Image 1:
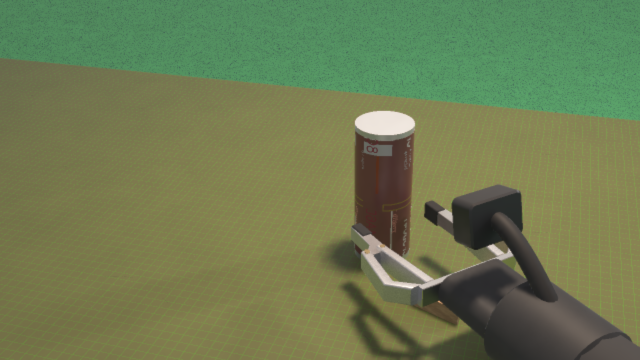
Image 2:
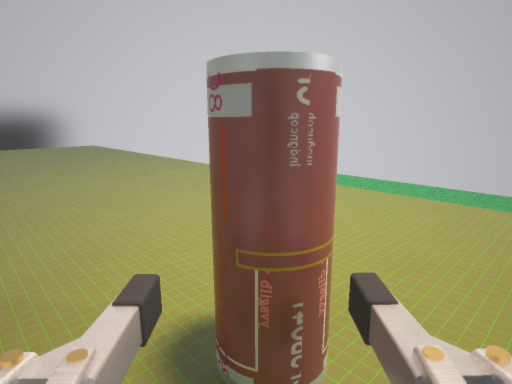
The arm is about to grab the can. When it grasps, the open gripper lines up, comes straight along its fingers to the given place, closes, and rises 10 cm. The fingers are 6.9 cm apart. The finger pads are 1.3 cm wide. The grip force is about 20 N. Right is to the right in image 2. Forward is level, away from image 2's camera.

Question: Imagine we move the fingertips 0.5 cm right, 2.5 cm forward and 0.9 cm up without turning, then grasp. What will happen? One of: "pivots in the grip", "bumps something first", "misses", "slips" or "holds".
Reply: holds

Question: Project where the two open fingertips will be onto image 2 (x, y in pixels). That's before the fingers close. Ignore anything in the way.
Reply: [187, 243] and [345, 243]

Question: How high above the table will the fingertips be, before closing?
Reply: 6.0 cm

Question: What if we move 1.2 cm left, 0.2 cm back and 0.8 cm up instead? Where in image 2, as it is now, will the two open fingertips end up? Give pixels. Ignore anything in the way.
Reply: [125, 276] and [318, 275]

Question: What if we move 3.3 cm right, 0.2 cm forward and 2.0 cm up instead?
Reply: [250, 239] and [441, 238]

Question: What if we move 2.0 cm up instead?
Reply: [157, 243] and [351, 242]

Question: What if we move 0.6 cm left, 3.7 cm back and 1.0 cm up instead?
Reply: [93, 334] and [368, 333]
